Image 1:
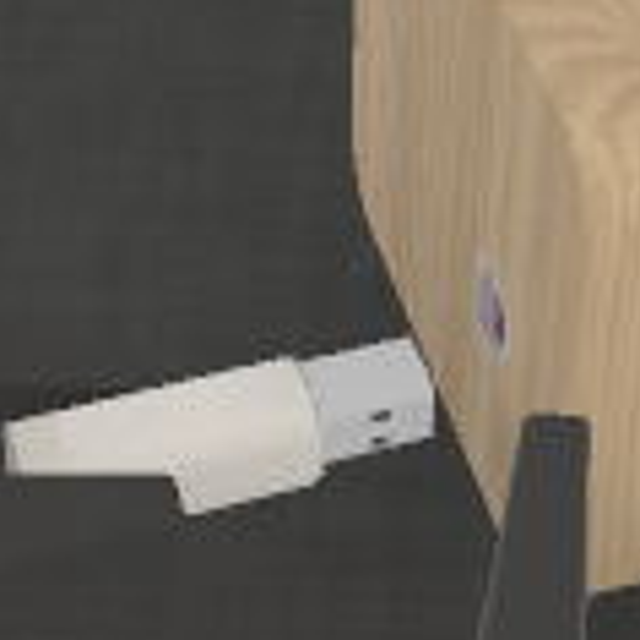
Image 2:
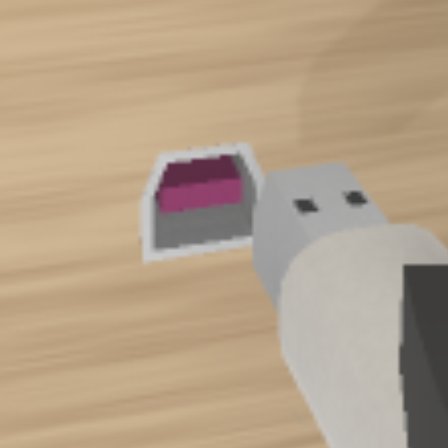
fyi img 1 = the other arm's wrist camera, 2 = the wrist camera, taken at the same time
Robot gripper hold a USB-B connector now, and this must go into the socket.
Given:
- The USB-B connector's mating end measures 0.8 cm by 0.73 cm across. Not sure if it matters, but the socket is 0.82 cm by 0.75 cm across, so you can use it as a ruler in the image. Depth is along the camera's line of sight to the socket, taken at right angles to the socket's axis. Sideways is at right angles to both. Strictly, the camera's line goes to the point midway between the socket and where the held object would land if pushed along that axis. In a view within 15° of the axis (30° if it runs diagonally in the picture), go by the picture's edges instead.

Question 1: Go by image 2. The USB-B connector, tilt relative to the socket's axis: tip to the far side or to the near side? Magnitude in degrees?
far side, 3 degrees
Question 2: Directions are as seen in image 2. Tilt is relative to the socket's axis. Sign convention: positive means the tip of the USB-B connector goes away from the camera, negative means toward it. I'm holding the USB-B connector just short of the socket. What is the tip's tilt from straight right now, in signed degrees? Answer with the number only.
3
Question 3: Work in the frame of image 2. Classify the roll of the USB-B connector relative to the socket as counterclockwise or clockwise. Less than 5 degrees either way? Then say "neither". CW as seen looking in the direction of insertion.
neither
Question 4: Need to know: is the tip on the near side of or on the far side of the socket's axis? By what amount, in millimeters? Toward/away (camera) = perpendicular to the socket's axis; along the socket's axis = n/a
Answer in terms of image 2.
near side, 0.5 mm
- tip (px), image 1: (422, 389)
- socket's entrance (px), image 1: (491, 314)
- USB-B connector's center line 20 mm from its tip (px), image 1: (227, 437)
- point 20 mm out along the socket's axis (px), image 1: (296, 351)
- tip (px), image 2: (304, 211)
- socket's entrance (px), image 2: (204, 200)
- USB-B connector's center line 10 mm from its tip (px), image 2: (351, 283)
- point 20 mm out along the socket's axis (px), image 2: (279, 363)
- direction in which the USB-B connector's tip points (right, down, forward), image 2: [-0.26, -0.25, 0.93]
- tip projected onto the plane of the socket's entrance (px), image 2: (273, 157)
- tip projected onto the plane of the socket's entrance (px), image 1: (498, 375)
